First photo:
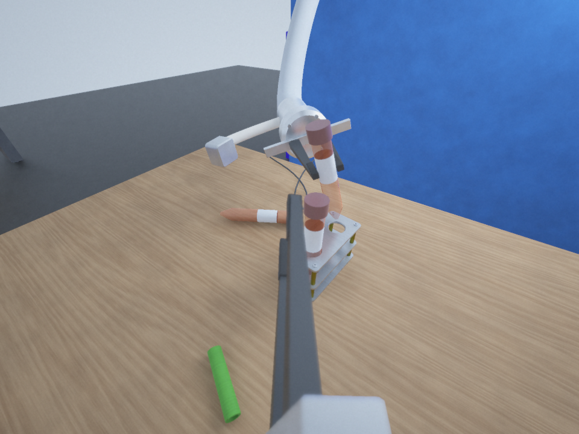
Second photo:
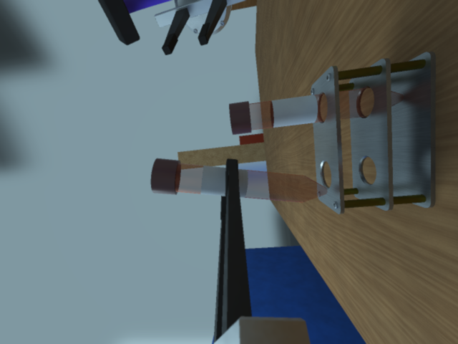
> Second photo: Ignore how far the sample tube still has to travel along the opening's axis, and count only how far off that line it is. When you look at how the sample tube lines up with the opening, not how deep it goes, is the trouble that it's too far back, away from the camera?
No
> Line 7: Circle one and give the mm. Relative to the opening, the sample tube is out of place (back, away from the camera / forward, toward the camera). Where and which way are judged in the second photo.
Forward, toward the camera, 4.7 mm
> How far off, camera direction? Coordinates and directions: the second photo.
4.7 mm too close to the camera.
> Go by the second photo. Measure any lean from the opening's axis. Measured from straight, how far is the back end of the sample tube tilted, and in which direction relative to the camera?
13°, toward the camera
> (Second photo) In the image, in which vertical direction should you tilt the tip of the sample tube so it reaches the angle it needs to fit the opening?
Up
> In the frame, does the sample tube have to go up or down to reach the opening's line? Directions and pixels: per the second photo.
It has to go up in the frame.
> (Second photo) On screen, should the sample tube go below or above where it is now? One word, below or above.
above
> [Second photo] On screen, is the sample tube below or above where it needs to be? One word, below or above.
below
